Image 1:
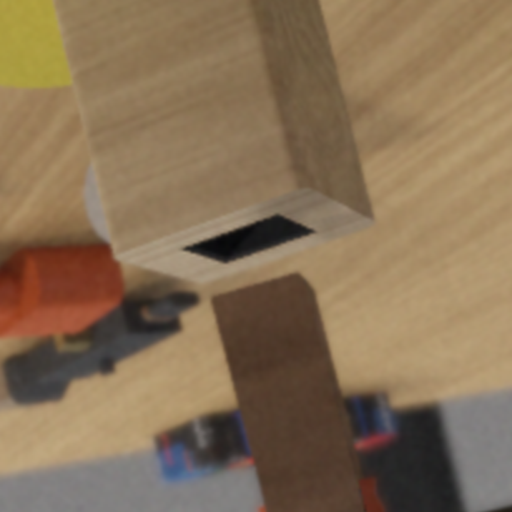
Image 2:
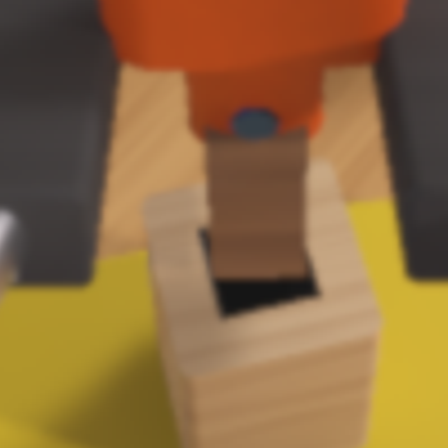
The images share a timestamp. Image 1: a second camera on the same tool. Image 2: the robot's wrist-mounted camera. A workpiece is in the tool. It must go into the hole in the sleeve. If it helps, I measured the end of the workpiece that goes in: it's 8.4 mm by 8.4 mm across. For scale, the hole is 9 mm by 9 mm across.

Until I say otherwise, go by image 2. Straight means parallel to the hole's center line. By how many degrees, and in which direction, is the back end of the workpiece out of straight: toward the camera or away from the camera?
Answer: 2°, away from the camera
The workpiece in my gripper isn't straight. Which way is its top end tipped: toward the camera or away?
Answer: Away from the camera.
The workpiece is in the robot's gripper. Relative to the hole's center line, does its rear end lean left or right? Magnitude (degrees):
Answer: Left, 1°
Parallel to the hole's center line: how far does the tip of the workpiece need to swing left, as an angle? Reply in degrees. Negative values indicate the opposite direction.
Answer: 1
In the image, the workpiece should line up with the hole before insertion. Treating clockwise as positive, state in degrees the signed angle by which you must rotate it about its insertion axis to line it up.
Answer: -13°
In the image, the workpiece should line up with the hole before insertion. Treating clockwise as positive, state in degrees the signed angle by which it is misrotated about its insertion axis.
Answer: +13°
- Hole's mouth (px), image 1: [250, 240]
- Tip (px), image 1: [262, 290]
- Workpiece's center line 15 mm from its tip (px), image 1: [304, 450]
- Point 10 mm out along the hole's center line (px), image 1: [276, 345]
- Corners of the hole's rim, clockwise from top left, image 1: [185, 248], [275, 216], [312, 232], [227, 262]
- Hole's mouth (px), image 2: [258, 262]
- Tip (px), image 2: [258, 237]
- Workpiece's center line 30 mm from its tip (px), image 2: [253, 36]
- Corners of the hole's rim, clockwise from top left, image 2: [201, 231], [292, 210], [317, 294], [223, 316]
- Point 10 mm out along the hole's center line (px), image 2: [258, 209]
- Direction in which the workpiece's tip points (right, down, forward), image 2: [0.03, 0.67, 0.74]
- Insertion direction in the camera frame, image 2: [0.02, 0.64, 0.77]
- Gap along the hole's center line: 5 mm
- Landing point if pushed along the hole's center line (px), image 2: [258, 262]
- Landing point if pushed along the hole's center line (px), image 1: [250, 240]
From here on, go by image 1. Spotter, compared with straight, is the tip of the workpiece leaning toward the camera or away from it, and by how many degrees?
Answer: Toward the camera, 2°
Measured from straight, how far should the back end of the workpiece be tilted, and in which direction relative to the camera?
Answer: 2°, toward the camera
